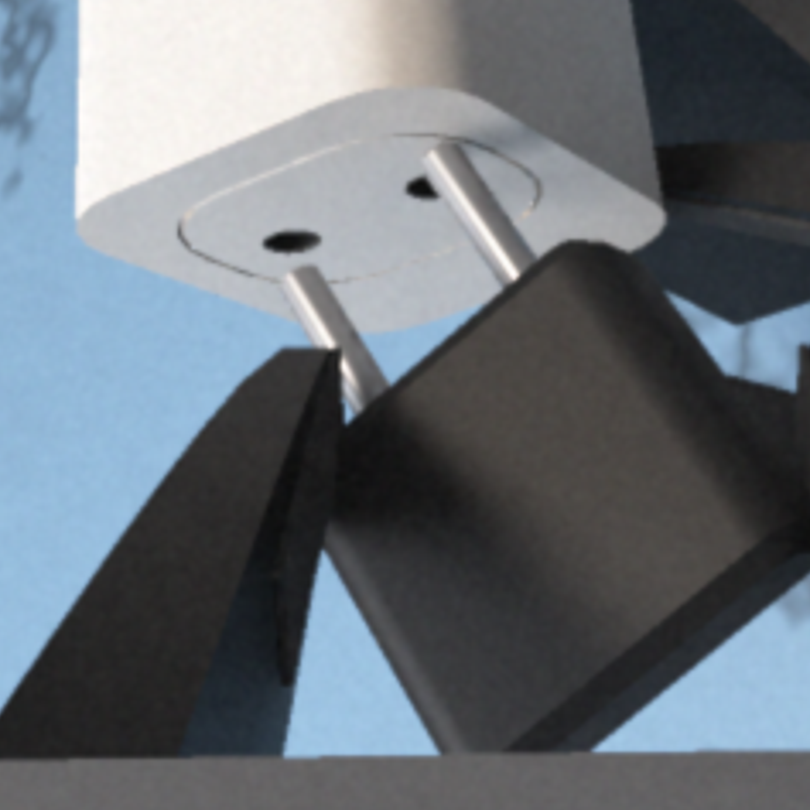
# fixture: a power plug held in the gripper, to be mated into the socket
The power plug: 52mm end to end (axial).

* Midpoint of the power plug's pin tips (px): [366, 214]
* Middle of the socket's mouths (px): [362, 214]
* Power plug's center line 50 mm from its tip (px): [648, 650]
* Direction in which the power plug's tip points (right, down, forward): [-0.55, -0.71, 0.44]
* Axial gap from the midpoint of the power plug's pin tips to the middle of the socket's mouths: 5 mm
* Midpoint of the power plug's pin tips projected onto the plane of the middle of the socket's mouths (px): [363, 171]
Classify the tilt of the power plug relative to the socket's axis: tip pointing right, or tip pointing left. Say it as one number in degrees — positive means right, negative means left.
-25
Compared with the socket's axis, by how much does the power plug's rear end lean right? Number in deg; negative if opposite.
+25
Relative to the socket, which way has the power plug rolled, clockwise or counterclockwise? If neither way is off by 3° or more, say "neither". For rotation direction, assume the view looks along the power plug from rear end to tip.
Clockwise
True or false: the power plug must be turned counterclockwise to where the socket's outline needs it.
True
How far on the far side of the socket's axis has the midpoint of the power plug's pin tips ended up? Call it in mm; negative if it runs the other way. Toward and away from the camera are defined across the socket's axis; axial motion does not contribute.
-11
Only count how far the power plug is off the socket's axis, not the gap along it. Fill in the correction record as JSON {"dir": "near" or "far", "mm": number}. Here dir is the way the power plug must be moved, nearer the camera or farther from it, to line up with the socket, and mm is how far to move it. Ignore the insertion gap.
{"dir": "far", "mm": 11}
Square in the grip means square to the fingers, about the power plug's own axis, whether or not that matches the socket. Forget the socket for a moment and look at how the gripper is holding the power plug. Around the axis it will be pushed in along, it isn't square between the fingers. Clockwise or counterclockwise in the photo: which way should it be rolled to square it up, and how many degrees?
clockwise, 27 degrees
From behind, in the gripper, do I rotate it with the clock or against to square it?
with
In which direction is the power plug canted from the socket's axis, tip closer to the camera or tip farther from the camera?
Farther
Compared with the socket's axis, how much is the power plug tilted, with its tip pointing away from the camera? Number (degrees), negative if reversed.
+5
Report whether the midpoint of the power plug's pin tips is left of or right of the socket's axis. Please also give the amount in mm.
0 mm
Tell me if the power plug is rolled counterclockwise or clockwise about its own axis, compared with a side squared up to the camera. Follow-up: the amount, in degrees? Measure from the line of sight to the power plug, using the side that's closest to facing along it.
Counterclockwise, 18°
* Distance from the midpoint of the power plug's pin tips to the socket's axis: 11 mm
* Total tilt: 26°
